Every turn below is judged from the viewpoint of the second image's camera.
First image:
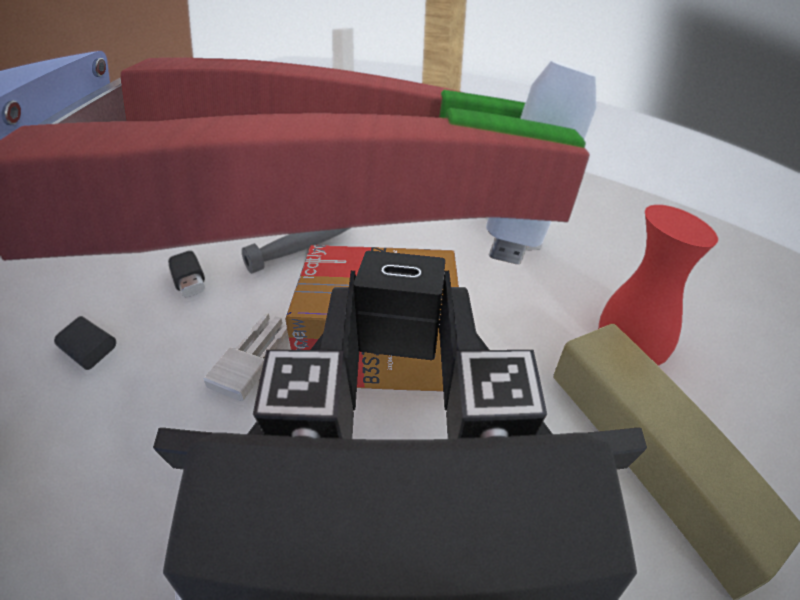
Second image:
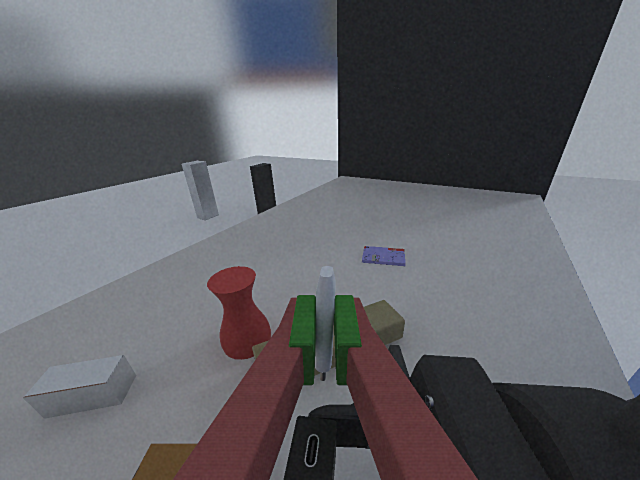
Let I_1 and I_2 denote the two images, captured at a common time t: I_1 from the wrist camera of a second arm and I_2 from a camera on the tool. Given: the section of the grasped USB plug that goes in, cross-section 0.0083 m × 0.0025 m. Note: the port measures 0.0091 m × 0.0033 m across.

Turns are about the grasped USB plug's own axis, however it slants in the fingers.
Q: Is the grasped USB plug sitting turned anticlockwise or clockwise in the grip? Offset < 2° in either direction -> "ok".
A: Clockwise
